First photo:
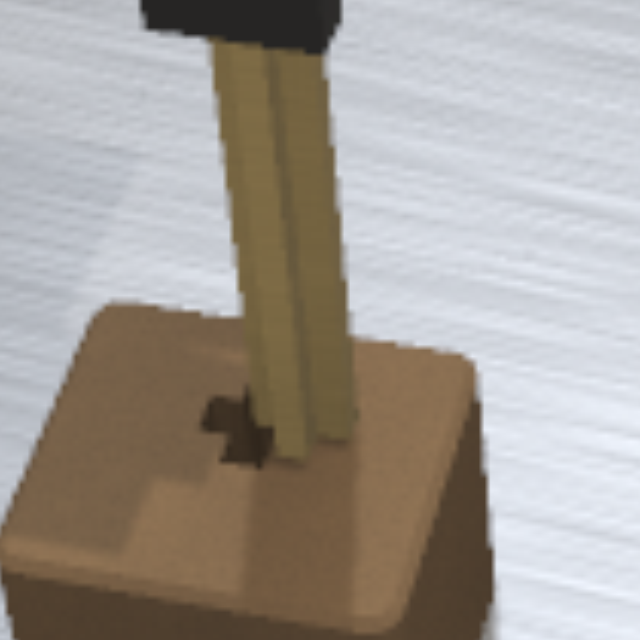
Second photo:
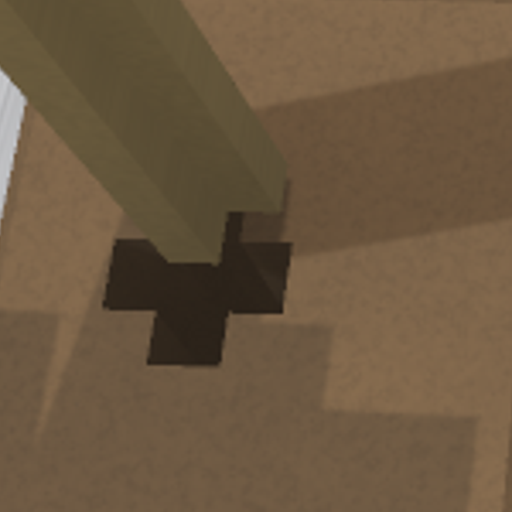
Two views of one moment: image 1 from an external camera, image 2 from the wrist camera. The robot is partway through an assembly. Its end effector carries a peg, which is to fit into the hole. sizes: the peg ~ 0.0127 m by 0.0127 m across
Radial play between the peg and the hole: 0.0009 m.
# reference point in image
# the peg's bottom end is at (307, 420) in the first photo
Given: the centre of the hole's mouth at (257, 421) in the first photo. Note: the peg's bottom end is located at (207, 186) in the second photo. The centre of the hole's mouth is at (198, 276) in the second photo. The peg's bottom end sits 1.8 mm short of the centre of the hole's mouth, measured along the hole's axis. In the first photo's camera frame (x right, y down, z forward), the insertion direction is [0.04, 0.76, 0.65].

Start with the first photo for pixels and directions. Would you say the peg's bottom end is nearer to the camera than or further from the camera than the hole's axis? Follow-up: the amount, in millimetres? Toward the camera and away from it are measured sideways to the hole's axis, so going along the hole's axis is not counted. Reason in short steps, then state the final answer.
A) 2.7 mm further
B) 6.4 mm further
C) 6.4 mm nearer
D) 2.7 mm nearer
The first photo: leading end at (307, 420), hole at (257, 421)
The second photo: leading end at (207, 186), hole at (198, 276)
Let g be the gap along the axis, d the offset away from the first photo's camera, and s the offset to the right in the first photo
s ≈ 6.3 mm
In the first photo it looks -1.0 mm out along the axis: 0.63 g + 0.77 d - 0.01 s = -1.0
In the second photo it looks 4.5 mm across the axis (right is positive): -0.95 d + 0.31 s = 4.5
Solving: g = 1.8 mm, d = -2.7 mm
Answer: D
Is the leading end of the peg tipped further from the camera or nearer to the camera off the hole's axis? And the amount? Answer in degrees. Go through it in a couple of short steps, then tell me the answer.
If it were straight, the peg would be seen about 39° from end-on
It's seen about 42° from end-on
Its upper end leans 42 - 39 = 3° further from the camera, so its leading end points nearer to the camera
Answer: 3° nearer
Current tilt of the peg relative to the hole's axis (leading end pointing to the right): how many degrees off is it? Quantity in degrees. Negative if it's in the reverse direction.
-1
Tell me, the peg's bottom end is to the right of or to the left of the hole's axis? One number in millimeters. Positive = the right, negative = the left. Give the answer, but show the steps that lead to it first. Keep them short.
Leading end at (307, 420), hole at (257, 421)
Gap along the axis ≈ 1.8 mm
Pushed straight in, it lands at (308, 429)
Its miss has a component of 49.0 px to the right
Scale that way ≈ 7.81 px/mm
Offset = 49.0 / 7.81 = 6.3 mm
Answer: 6.3
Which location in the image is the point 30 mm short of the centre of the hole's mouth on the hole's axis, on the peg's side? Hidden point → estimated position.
(233, 266)
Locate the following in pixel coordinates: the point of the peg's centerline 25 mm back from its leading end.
(292, 285)
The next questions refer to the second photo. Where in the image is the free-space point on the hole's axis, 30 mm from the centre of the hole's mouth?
(108, 149)
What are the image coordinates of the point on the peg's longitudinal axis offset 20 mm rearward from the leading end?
(140, 97)
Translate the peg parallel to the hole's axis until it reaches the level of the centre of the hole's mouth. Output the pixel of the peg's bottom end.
(211, 193)
